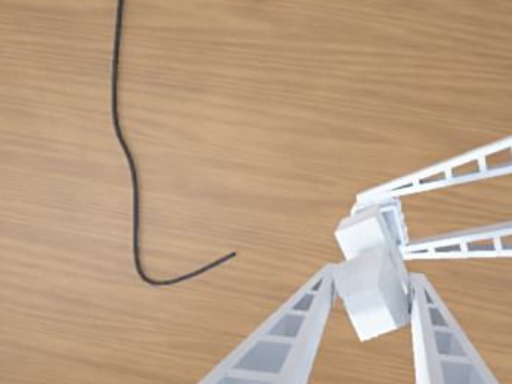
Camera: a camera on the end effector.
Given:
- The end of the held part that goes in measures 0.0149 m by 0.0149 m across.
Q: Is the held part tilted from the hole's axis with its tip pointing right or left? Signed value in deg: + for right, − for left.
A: +1
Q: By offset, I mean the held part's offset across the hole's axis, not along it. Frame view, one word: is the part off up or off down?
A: down
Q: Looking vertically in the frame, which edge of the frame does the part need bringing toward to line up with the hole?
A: The top edge
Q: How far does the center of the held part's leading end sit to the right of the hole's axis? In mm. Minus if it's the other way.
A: +0.6
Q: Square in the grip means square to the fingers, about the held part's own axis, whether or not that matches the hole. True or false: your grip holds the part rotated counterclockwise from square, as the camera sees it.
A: True
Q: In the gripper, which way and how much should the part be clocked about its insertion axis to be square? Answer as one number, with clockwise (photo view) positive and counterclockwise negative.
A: 29°
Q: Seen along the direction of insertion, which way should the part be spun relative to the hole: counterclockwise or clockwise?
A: It should be spun clockwise.
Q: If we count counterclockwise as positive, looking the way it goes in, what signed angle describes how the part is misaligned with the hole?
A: 10°
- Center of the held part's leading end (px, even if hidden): (380, 247)
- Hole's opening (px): (379, 231)
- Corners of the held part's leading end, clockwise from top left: (357, 238), (389, 226), (402, 256), (371, 268)
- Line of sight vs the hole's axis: 14 deg
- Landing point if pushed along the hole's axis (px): (380, 238)
